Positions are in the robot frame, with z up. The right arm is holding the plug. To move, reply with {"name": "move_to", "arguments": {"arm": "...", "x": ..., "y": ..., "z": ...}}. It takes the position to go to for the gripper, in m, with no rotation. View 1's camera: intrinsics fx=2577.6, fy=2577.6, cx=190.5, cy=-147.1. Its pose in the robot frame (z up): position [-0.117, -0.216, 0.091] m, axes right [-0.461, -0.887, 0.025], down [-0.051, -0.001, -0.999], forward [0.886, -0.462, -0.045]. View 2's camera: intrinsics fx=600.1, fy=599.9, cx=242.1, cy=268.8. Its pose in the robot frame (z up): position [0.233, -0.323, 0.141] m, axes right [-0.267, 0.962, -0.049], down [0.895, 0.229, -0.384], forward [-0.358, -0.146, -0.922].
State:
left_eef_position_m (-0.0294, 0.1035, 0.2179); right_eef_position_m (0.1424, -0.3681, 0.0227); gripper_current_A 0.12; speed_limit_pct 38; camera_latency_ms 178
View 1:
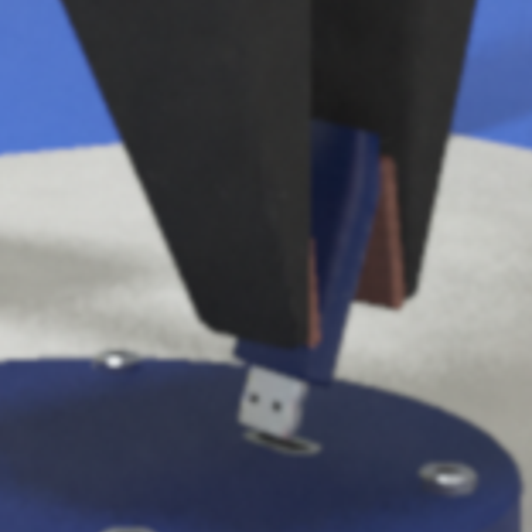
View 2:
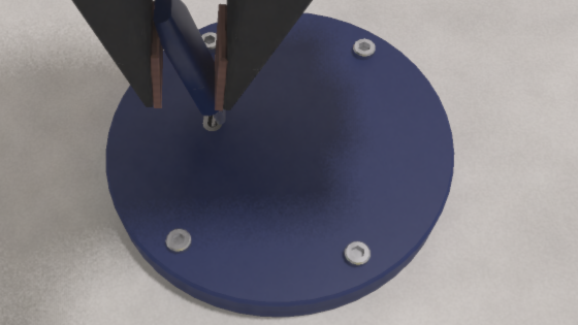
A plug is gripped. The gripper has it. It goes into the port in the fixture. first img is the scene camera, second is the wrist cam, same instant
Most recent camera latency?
178 ms

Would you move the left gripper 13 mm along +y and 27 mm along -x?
{"name": "move_to", "arguments": {"arm": "left", "x": -0.0564, "y": 0.1165, "z": 0.2179}}
